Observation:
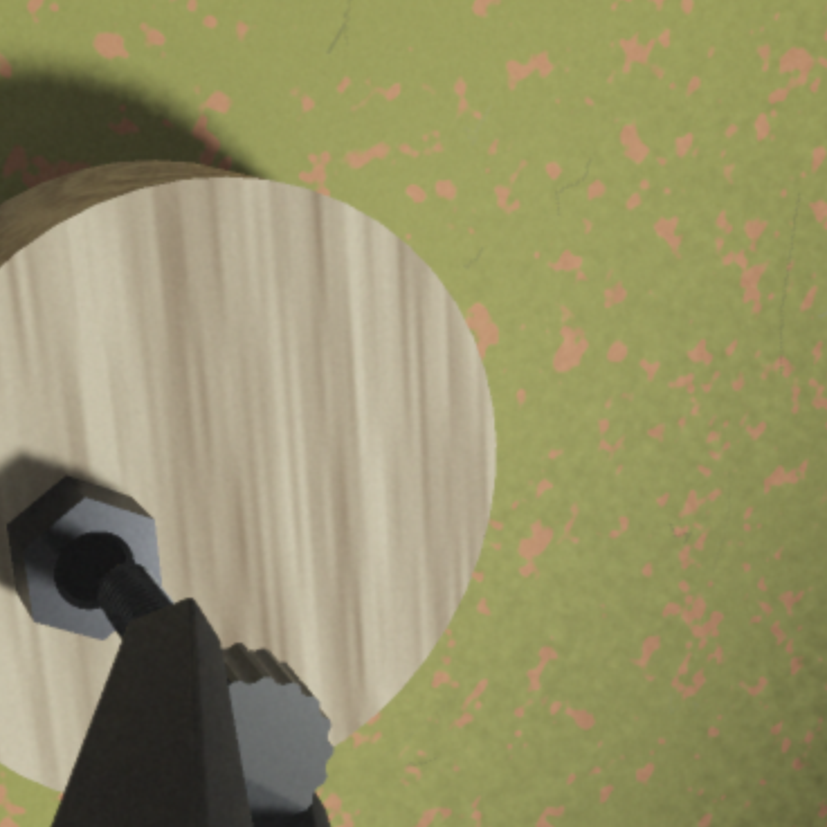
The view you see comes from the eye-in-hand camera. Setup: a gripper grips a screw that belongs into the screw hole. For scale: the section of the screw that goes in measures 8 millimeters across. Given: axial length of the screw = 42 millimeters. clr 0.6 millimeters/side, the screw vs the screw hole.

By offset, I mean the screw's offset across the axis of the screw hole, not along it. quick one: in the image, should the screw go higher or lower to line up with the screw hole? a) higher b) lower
a
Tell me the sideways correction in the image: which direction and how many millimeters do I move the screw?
Left, 3 mm
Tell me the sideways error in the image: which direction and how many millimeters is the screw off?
Right, 3 mm
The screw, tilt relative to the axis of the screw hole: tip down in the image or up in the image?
Up
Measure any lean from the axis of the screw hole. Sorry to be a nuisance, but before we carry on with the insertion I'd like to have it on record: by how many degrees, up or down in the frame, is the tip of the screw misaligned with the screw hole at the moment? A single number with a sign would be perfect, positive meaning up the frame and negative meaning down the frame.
+2°
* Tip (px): (126, 589)
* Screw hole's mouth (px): (94, 570)
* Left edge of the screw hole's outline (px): (60, 575)
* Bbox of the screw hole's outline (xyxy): [60, 537, 128, 603]
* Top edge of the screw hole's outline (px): (93, 537)
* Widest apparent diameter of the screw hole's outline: 71 px
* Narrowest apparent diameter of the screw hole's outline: 62 px
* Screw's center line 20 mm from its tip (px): (175, 661)
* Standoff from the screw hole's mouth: 2 mm
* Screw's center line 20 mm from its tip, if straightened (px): (178, 655)
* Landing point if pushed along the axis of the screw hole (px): (120, 582)
